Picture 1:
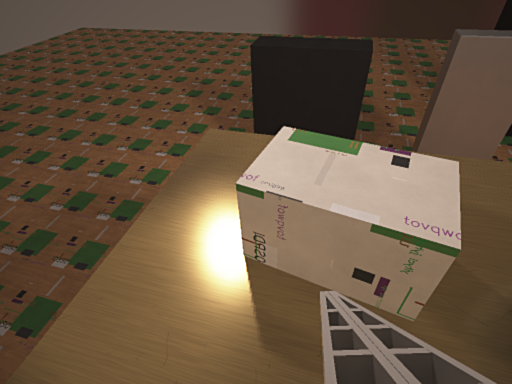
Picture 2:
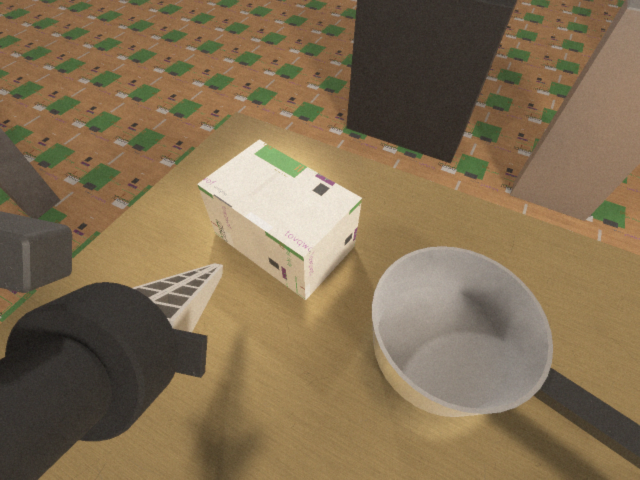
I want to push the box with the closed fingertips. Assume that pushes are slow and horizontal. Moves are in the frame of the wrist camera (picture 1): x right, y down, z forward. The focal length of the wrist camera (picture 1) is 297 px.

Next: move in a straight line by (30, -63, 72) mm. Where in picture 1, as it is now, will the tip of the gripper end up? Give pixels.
(344, 182)

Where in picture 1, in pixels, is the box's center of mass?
(341, 212)

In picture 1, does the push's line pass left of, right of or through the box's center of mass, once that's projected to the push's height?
Through it

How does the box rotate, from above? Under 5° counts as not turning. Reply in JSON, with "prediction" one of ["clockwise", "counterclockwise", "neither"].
{"prediction": "neither"}

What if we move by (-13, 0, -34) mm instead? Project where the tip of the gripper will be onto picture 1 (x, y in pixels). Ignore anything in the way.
(315, 331)

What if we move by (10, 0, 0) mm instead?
(347, 300)

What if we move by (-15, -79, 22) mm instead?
(292, 151)

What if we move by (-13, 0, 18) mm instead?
(297, 289)

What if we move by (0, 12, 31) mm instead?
(315, 301)

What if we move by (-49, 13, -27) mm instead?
(226, 354)

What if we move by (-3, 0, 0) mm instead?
(322, 300)
